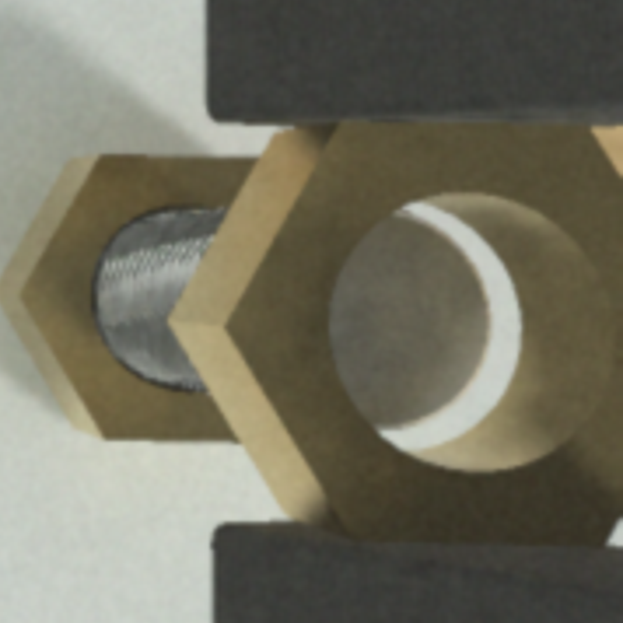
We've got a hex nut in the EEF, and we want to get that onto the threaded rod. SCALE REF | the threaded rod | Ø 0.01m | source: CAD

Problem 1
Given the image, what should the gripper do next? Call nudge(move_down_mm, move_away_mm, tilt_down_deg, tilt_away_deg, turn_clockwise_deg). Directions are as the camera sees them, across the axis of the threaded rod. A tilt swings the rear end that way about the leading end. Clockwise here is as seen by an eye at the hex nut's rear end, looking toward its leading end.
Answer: nudge(-0.2, 0.1, 0, 0, 0)
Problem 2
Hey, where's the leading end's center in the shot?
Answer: (390, 323)
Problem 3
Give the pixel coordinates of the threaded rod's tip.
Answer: (378, 318)
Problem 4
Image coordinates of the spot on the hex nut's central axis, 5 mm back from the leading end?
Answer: (436, 328)
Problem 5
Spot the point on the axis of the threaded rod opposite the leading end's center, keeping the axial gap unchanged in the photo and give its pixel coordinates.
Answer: (394, 320)
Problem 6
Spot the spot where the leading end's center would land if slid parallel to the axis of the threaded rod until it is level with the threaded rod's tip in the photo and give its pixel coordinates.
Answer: (374, 322)
